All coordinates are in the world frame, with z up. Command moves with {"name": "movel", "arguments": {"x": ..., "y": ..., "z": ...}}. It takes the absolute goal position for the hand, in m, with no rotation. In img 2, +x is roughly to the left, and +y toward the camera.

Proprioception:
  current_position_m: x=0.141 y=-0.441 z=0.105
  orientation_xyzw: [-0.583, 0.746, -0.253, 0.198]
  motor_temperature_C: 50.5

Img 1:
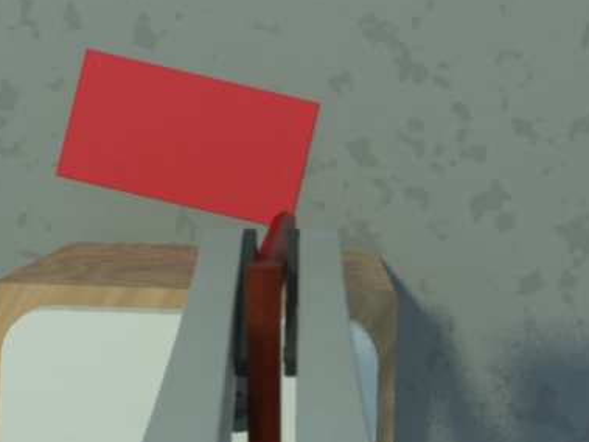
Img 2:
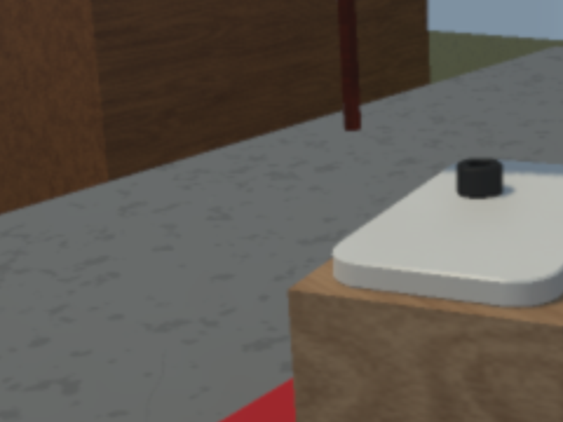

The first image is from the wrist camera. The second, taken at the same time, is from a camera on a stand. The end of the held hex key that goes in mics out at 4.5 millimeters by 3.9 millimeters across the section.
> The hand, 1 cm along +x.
{"name": "movel", "arguments": {"x": 0.151, "y": -0.441, "z": 0.105}}

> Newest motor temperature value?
50.5 C
